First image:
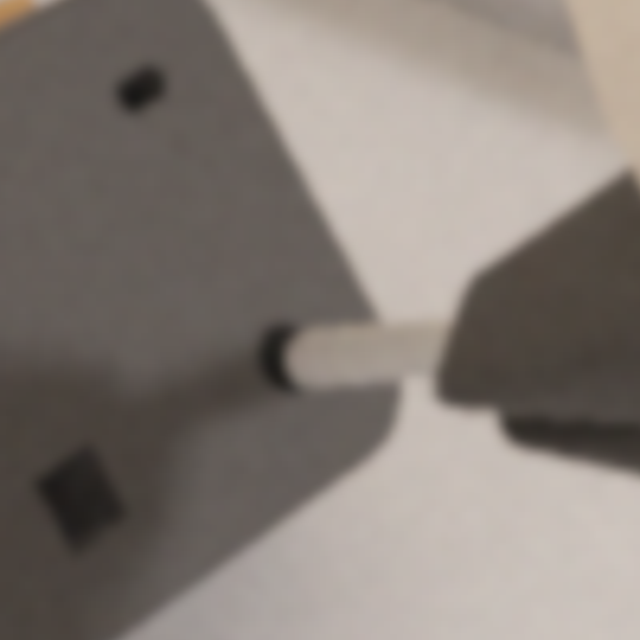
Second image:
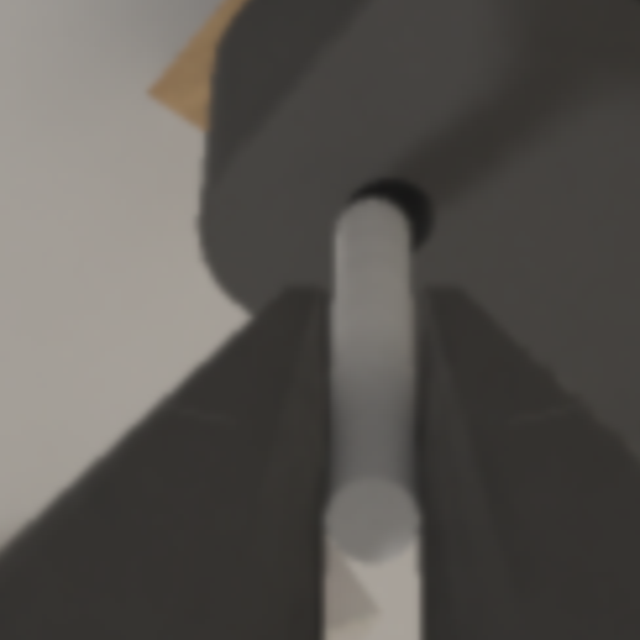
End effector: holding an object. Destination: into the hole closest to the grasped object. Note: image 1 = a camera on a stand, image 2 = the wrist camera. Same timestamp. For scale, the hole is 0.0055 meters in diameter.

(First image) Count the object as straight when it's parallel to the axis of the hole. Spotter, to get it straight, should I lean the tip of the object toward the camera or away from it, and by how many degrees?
Toward the camera, 6°
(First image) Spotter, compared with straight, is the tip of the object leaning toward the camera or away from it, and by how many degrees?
Away from the camera, 6°
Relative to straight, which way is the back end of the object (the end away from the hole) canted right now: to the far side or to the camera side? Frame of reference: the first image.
Camera side
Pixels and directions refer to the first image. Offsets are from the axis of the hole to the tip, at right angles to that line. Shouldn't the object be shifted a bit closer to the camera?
Yes
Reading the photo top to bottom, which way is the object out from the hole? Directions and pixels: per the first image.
Toward the bottom
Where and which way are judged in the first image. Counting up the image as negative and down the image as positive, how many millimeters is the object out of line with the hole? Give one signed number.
+0.7 mm
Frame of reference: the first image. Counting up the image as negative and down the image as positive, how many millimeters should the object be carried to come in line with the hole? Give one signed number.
-0.7 mm
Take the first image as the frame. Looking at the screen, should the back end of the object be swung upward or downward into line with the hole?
upward
